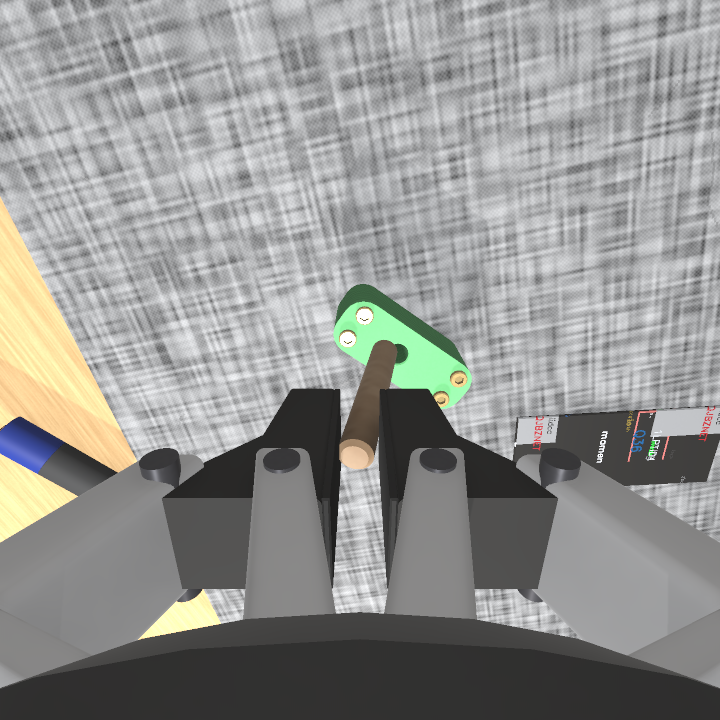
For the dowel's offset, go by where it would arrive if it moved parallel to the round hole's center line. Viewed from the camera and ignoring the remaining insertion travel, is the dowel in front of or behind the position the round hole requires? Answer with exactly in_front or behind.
in_front
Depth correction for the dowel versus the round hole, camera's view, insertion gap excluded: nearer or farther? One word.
farther
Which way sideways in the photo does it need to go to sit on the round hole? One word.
right
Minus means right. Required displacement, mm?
-3.3 mm
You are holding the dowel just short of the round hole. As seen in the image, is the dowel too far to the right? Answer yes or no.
No
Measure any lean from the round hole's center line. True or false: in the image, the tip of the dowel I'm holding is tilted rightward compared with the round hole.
True
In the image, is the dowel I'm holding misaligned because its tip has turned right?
Yes
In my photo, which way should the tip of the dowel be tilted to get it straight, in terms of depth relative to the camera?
Away from the camera
